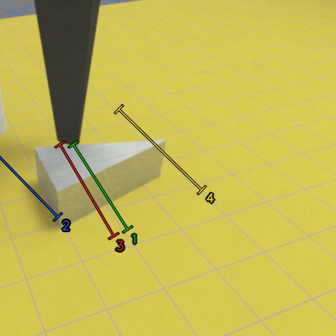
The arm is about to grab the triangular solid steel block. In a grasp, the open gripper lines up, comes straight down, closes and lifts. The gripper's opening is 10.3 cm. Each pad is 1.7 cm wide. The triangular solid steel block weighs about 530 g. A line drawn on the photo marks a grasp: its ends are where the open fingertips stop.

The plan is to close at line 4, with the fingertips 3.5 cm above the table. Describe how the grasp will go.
The fingers miss it, and close on air.
